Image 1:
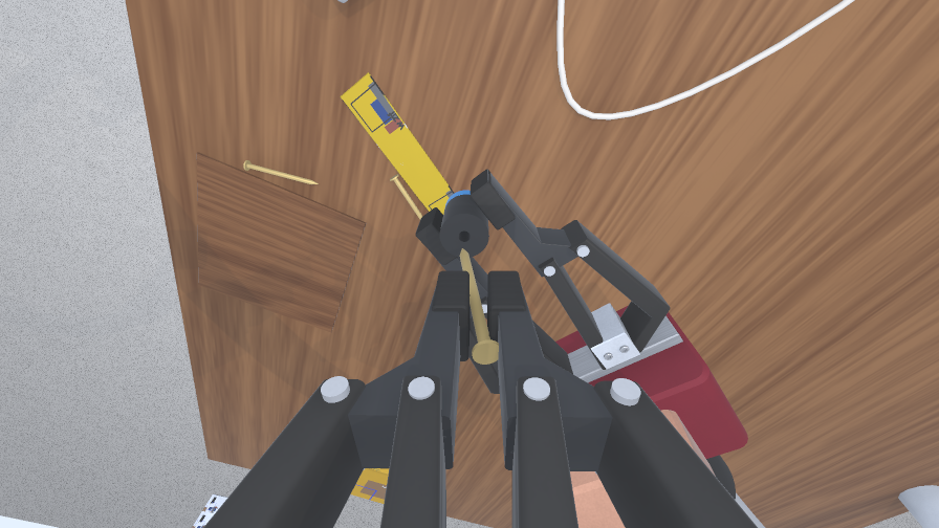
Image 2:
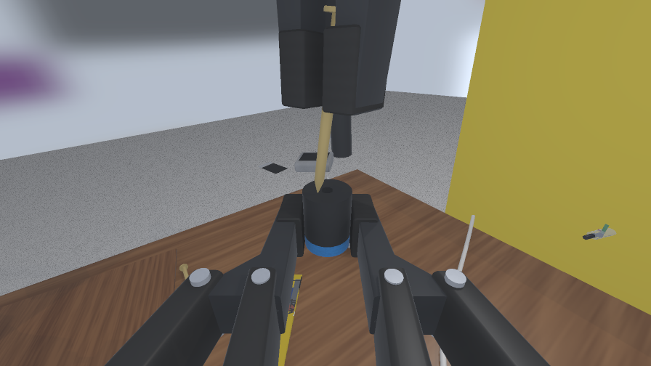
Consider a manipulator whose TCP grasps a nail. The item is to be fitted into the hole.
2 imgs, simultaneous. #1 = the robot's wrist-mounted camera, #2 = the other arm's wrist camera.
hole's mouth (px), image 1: [464, 236]
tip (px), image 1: [462, 248]
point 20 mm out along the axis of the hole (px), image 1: [462, 265]
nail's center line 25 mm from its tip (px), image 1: [471, 288]
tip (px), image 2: [317, 192]
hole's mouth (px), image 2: [327, 190]
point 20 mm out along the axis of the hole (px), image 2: [327, 136]
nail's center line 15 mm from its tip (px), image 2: [322, 153]
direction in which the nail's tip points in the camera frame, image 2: [-0.11, 0.83, 0.55]
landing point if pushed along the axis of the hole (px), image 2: [317, 194]
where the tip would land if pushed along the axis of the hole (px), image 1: [462, 247]
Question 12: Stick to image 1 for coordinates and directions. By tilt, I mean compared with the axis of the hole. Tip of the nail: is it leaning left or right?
Left.
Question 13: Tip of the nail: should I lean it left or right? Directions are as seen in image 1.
Right.
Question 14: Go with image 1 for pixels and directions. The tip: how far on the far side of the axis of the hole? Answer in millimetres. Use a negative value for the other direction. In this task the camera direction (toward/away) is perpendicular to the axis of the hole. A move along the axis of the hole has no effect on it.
+4.6
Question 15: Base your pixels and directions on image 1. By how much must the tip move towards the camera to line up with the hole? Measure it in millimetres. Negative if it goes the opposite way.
+4.6
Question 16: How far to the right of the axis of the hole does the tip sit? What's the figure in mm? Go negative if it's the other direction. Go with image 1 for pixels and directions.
-0.3
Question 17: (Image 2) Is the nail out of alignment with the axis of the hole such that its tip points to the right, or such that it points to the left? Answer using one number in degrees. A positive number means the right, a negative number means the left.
-6.7
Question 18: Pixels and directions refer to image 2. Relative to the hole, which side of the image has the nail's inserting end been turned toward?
Left
